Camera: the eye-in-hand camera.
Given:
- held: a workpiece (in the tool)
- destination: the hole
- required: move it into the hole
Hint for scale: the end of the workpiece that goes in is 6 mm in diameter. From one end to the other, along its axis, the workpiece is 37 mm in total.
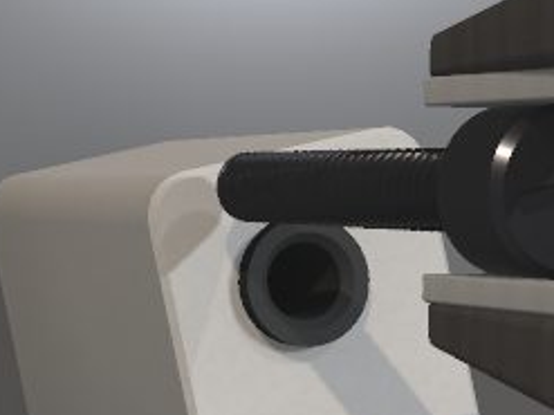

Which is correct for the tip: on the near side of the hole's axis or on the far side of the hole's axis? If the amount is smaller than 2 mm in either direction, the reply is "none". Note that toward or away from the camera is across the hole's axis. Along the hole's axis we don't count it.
near side
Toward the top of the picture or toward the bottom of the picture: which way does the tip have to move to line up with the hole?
down
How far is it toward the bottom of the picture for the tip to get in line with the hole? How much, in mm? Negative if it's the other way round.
7.7
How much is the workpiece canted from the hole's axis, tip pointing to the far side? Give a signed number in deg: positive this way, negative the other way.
-7
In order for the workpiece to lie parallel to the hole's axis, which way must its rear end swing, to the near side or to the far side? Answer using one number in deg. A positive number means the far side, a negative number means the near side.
-7
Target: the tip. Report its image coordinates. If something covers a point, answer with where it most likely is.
[245, 187]
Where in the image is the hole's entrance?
[308, 281]
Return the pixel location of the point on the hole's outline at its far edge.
[345, 283]
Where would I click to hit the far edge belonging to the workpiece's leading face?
[275, 188]
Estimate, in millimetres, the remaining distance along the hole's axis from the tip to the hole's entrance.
3.3 mm
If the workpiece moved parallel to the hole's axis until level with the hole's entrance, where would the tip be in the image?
[228, 187]
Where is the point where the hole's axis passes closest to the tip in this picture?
[327, 283]
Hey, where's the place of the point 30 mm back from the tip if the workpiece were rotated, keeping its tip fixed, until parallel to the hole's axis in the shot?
[445, 186]
